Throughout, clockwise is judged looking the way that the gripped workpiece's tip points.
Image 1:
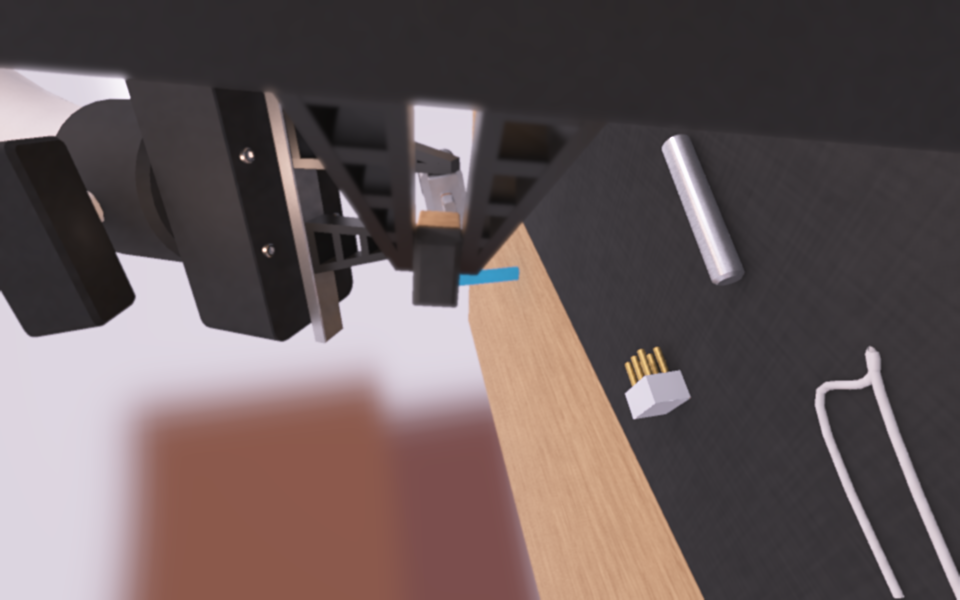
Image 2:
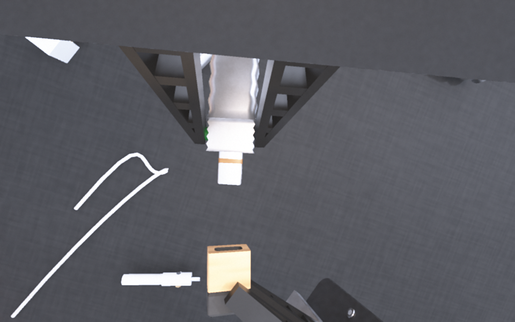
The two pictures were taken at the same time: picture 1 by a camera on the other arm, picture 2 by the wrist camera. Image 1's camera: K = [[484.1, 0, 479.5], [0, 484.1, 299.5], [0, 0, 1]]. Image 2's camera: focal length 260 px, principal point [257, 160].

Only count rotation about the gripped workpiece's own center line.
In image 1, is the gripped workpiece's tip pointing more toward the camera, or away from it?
toward

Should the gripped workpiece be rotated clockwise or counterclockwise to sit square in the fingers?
counterclockwise

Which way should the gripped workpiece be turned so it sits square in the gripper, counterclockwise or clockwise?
counterclockwise
